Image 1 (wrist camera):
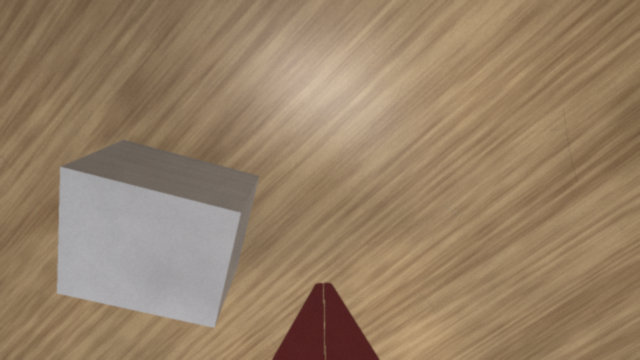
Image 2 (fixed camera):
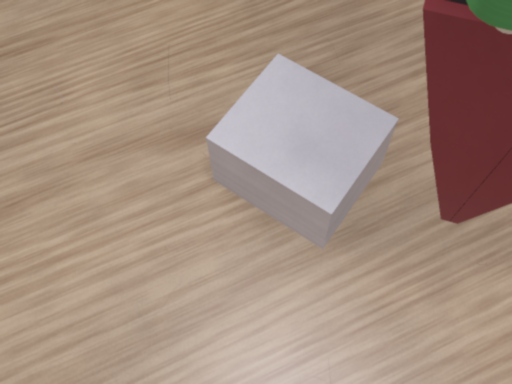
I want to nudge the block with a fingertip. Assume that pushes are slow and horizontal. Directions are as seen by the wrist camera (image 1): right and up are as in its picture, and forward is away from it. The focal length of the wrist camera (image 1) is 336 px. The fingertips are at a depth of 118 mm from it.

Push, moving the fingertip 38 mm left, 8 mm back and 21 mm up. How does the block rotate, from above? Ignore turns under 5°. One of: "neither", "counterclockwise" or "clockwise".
counterclockwise

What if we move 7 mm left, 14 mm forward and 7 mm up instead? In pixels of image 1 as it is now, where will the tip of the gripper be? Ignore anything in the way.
(305, 257)

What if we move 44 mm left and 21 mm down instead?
(198, 348)
